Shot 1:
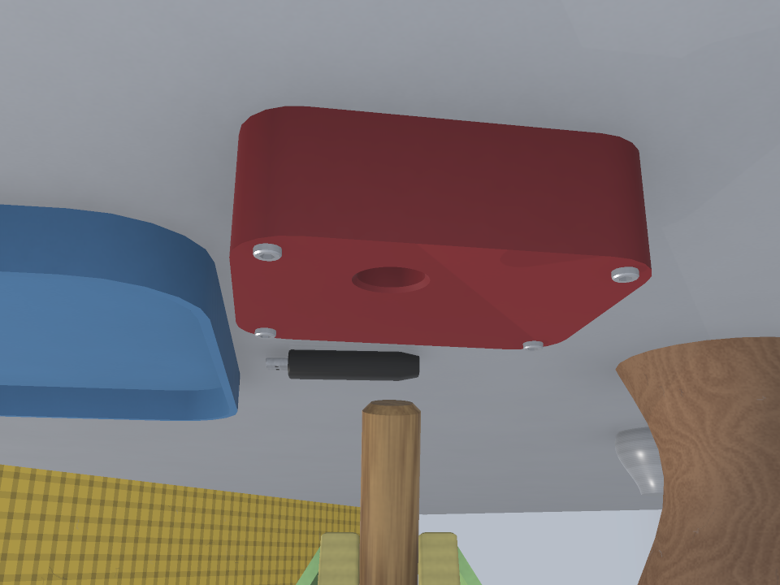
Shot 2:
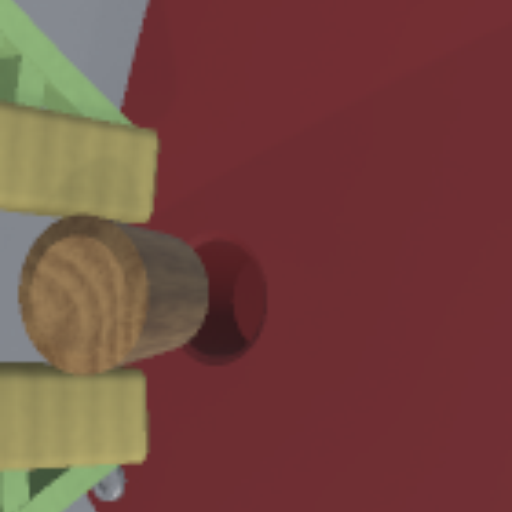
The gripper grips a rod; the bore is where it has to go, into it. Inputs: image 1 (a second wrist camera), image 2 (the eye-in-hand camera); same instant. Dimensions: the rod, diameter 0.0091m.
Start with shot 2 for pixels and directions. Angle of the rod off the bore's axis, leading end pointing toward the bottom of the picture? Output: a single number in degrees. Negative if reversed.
-0.7
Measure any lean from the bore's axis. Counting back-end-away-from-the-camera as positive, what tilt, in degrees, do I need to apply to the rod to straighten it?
18.9 degrees
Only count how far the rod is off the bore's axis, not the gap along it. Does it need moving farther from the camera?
Yes.
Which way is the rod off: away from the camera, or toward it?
toward
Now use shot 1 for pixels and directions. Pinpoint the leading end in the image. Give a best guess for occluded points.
[391, 402]
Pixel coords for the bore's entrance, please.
[390, 280]
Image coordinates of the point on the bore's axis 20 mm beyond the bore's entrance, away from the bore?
[390, 406]
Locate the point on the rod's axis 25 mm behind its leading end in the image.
[388, 564]
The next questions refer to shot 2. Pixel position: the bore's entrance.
[214, 298]
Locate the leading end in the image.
[162, 292]
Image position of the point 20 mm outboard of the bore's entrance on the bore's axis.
[119, 293]
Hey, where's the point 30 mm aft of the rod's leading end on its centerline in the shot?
[90, 294]
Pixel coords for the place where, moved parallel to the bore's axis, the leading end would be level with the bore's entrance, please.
[246, 297]
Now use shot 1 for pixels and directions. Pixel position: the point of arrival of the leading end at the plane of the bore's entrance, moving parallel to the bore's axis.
[392, 288]
